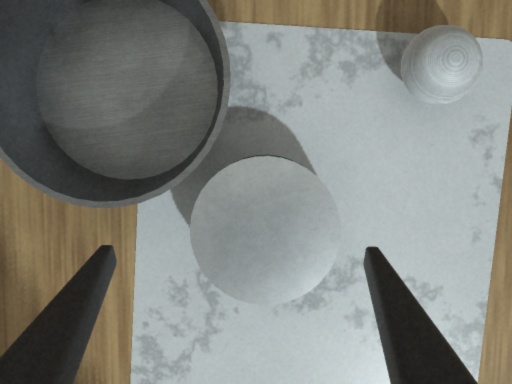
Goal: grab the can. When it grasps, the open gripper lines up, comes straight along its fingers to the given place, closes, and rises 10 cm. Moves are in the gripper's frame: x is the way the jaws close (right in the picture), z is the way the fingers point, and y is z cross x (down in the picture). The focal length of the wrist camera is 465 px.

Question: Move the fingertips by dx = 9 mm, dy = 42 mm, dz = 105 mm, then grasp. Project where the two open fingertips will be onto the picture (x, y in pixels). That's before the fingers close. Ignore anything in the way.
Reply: [190, 183] and [341, 183]

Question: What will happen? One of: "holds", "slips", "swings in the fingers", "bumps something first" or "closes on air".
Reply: holds

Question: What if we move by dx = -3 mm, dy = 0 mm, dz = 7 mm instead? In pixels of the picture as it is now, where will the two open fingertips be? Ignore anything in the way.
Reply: [113, 240] and [354, 242]

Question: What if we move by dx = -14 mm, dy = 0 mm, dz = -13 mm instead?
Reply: [64, 280] and [329, 282]

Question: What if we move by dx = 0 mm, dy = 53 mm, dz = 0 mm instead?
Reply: [138, 344] and [348, 346]

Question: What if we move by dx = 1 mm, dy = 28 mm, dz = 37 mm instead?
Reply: [148, 241] and [344, 242]
